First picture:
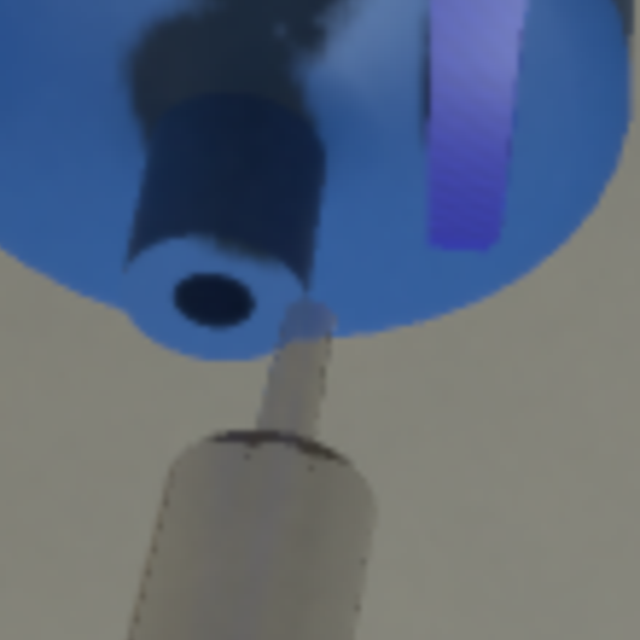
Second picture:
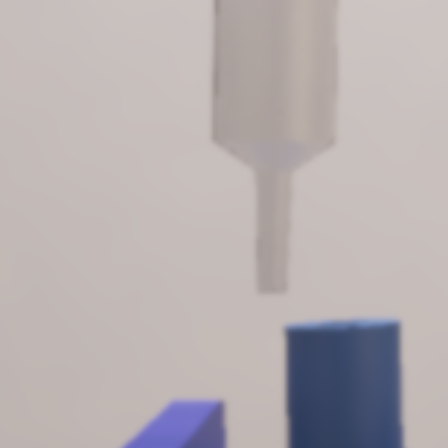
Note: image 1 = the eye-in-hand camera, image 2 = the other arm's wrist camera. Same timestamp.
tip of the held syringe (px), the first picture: (310, 317)
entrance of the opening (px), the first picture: (214, 300)
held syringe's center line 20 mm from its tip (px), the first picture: (259, 557)
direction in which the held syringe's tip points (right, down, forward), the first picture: [0.04, -0.72, 0.70]
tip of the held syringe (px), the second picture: (272, 291)
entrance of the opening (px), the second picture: (343, 323)
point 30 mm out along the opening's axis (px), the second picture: (337, 44)
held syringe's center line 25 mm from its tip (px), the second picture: (276, 52)
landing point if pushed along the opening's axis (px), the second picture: (272, 327)
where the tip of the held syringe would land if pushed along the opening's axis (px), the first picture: (315, 275)
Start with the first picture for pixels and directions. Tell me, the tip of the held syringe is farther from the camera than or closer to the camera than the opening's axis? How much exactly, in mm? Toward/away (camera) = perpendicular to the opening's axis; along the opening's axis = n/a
closer, 4.0 mm
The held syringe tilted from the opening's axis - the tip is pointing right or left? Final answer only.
right
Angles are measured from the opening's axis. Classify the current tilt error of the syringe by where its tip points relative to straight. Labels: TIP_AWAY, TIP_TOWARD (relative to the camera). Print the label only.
TIP_AWAY
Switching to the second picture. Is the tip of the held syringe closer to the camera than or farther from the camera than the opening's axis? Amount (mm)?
closer, 1.4 mm
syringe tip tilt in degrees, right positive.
-2.0
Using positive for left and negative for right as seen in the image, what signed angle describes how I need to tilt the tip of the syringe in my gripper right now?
-2.0°
